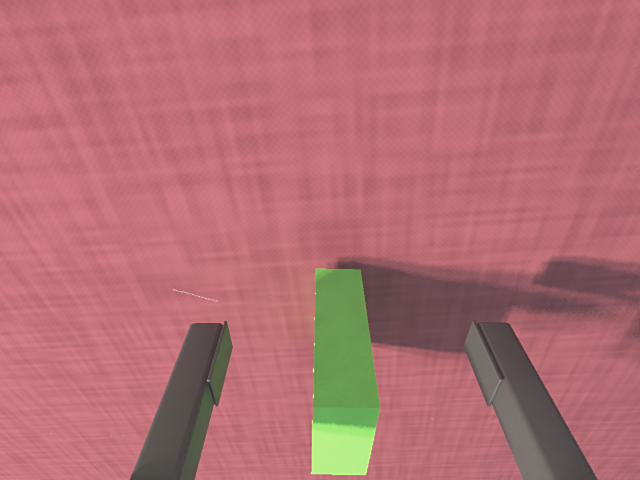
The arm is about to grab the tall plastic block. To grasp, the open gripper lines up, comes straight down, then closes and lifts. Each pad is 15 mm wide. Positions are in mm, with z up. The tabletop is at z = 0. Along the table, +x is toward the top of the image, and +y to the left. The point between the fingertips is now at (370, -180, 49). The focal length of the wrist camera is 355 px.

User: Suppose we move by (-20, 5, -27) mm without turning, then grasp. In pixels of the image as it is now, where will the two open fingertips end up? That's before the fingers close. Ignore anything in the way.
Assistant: (238, 316) and (428, 315)

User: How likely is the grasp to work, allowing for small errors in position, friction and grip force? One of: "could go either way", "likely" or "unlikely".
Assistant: likely
